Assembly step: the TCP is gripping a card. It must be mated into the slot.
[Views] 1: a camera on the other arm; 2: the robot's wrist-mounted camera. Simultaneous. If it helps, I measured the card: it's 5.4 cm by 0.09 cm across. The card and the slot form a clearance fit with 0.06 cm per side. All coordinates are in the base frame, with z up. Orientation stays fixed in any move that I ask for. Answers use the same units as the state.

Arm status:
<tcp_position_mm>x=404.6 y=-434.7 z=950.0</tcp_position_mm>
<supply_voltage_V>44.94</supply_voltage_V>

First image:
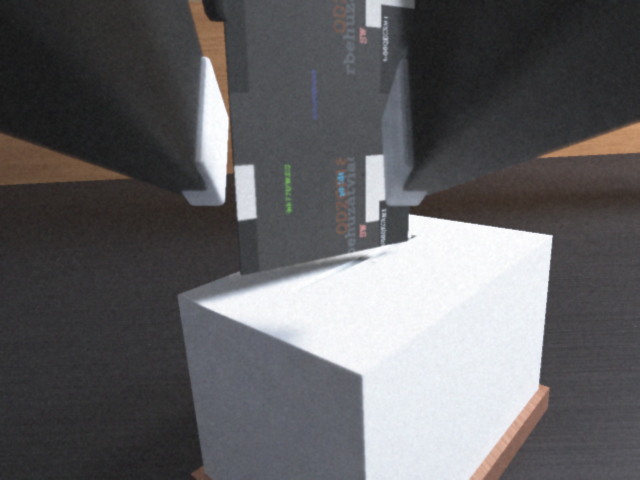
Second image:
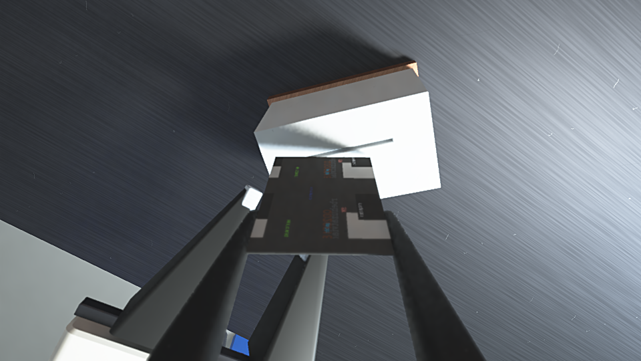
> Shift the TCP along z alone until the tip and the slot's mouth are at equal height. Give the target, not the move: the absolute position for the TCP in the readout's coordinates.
x=404.6 y=-434.7 z=945.7

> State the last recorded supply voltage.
44.94 V
